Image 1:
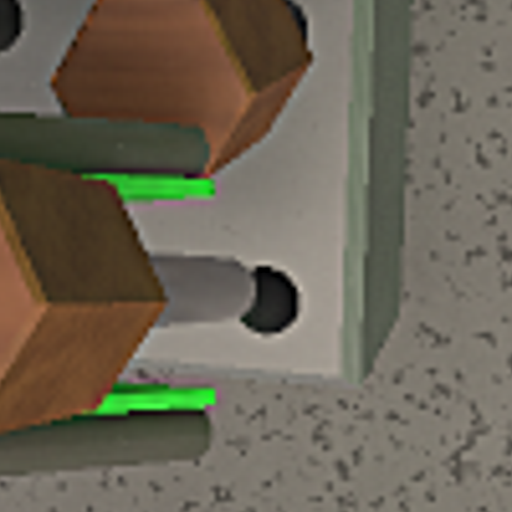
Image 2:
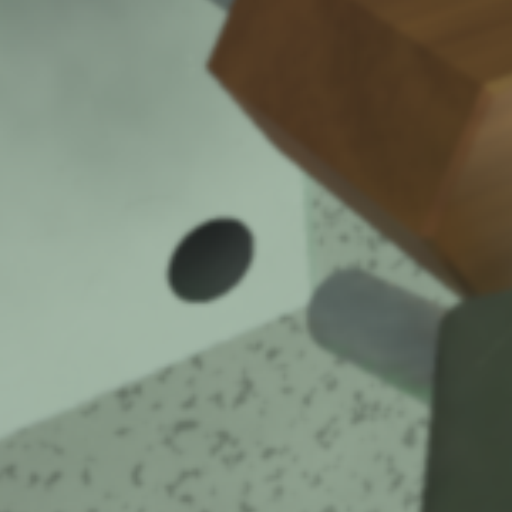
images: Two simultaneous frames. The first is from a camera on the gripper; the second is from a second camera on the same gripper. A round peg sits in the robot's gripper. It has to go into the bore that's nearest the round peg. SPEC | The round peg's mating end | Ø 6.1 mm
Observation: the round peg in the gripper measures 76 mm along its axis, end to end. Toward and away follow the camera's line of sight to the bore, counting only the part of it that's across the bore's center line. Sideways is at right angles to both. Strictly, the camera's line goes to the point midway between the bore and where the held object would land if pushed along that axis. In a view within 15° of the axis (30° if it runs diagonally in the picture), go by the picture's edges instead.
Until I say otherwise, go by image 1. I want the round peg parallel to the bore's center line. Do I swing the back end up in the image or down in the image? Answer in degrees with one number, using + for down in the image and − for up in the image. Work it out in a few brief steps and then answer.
Tip at (224, 289)
50 mm back along its center line: (52, 290)
If it were straight, that would be at (47, 474)
The difference has a component of 177.5 px up in the image
At about 14.0 px/mm, that's 177.5 / 14.0 = 12.7 mm
Its back end leans asin(12.7 / 50) = 15° that way, so its tip points down in the image
Answer: 15
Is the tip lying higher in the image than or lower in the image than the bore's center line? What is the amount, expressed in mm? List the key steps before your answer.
Tip at (224, 289), bore at (265, 300)
Gap along the axis ≈ 20.2 mm
Pushed straight in, it lands at (270, 242)
Its miss has a component of 59.1 px up in the image
Scale that way ≈ 8.91 px/mm
Offset = 59.1 / 8.91 = 6.6 mm
Answer: higher, 6.6 mm
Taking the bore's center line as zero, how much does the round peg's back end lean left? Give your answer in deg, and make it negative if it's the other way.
-1
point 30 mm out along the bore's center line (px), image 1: (193, 385)
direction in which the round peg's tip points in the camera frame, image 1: [0.14, 0.00, 0.99]
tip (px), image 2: (345, 310)
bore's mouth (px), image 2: (211, 260)
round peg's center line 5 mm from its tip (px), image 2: (381, 328)
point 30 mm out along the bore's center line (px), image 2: (421, 459)
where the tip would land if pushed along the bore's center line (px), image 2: (209, 189)
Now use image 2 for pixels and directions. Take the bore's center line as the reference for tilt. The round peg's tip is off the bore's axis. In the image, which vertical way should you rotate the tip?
Up
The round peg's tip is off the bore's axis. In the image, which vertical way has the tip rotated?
Down
